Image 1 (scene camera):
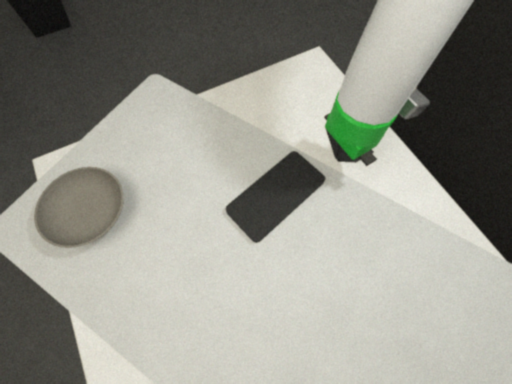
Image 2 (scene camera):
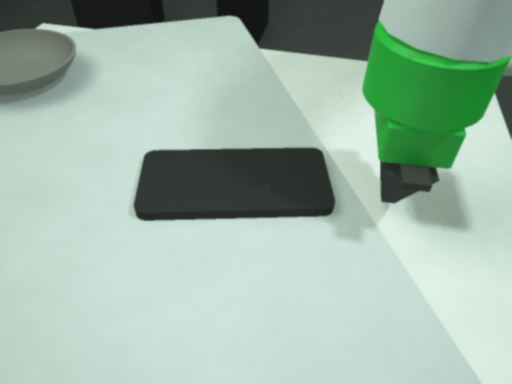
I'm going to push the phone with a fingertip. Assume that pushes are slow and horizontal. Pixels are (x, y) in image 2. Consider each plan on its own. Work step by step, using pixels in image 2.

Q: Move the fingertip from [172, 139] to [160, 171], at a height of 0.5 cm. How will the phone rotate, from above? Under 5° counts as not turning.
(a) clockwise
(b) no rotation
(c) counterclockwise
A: Center of mass: [235, 181]
Looking along the push, its line passes 6.1 cm right of the center of mass.
Pushing on the right turns it counterclockwise.
Answer: c

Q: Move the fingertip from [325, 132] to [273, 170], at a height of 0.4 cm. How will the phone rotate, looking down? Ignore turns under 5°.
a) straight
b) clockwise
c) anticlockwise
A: Center of mass: [235, 181]
Looking along the push, its line passes 1.3 cm left of the center of mass.
Pushing on the left turns it clockwise.
Answer: b

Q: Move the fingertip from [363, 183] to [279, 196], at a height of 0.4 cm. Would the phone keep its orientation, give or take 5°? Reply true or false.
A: Center of mass: [235, 181]
Looking along the push, its line passes 2.3 cm left of the center of mass.
Pushing on the left turns it clockwise.
Answer: false

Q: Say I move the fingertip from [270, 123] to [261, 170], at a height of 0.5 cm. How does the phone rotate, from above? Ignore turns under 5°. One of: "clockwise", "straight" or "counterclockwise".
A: Center of mass: [235, 181]
Looking along the push, its line passes 1.9 cm left of the center of mass.
Pushing on the left turns it clockwise.
Answer: clockwise

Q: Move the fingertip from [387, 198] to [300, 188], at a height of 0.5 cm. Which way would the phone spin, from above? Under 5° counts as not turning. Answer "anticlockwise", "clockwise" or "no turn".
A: Center of mass: [235, 181]
The line of the push goes through the center of mass.
That leaves almost no lever to turn it.
Answer: no turn

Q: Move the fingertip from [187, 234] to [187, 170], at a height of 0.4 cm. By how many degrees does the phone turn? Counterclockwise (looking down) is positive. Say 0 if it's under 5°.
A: Center of mass: [235, 181]
Looking along the push, its line passes 3.7 cm left of the center of mass.
Pushing on the left turns it clockwise.
Answer: -34

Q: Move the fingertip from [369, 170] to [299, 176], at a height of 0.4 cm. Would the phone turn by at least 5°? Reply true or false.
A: Center of mass: [235, 181]
Looking along the push, its line passes 0.1 cm left of the center of mass.
That leaves almost no lever to turn it.
Answer: false

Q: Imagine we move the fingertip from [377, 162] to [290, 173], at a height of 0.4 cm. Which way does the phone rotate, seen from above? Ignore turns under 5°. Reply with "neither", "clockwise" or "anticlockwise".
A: Center of mass: [235, 181]
Looking along the push, its line passes 0.1 cm right of the center of mass.
That leaves almost no lever to turn it.
Answer: neither
